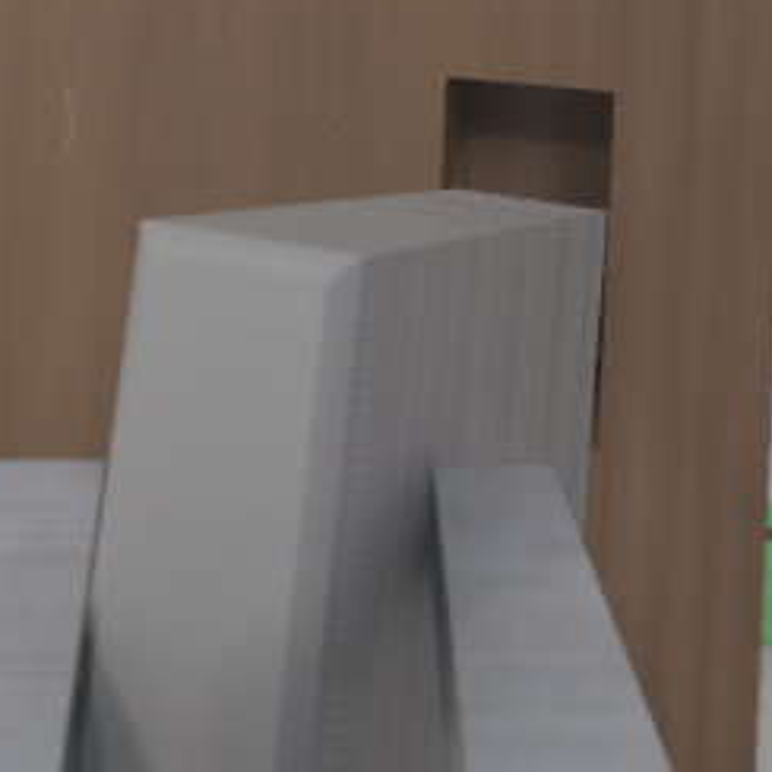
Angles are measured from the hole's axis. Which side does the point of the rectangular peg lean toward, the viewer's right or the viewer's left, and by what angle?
The viewer's right, 14°
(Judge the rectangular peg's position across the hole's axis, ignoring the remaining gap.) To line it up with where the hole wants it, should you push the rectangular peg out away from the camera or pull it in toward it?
Pull in
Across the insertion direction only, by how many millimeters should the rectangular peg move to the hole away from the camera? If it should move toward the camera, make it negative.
-3.9 mm
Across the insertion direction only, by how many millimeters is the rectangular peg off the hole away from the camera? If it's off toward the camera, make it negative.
+3.9 mm
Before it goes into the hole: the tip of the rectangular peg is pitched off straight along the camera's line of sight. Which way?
Away from the lens
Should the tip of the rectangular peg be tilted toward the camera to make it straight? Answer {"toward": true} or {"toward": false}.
{"toward": true}
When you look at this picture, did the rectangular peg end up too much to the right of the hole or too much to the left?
right
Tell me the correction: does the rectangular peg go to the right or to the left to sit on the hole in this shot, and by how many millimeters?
To the left, 0.9 millimeters
